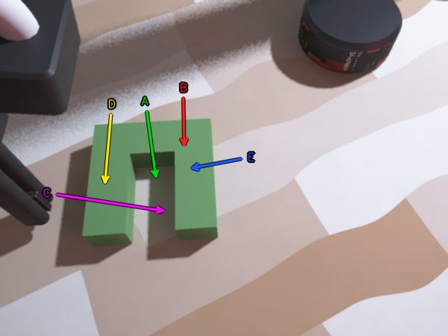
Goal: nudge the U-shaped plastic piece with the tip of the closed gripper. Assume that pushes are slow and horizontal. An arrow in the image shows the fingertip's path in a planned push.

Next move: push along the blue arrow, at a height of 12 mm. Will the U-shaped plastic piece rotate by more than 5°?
No.

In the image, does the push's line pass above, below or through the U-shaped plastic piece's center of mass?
Through it

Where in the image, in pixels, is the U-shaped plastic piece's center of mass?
(154, 173)
